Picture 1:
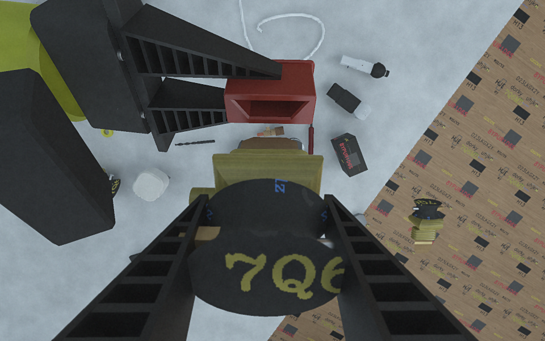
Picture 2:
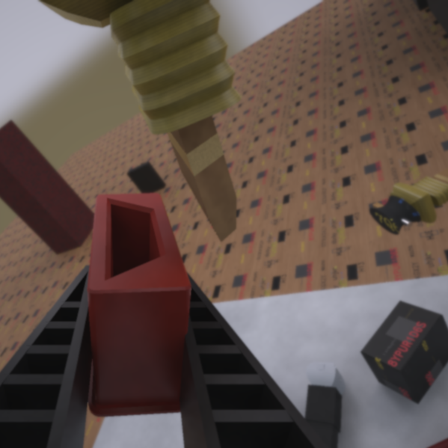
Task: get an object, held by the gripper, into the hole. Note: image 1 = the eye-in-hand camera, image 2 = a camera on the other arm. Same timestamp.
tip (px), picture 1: (269, 140)
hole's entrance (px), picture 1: (269, 110)
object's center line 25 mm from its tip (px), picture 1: (268, 162)
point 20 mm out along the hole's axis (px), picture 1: (268, 139)
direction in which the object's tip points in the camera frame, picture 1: [0.01, -0.47, 0.88]
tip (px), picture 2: (218, 219)
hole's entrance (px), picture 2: (132, 229)
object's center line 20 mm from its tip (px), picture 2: (190, 135)
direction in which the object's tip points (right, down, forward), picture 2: [0.38, 0.83, 0.42]
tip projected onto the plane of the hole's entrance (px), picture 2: (218, 226)
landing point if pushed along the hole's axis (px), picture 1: (269, 138)
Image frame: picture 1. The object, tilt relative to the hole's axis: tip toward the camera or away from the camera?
away
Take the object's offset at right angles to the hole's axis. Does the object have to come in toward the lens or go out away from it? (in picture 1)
in
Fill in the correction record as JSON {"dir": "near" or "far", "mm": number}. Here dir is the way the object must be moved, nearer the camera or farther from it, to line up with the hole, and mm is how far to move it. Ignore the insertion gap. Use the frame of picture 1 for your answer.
{"dir": "near", "mm": 19}
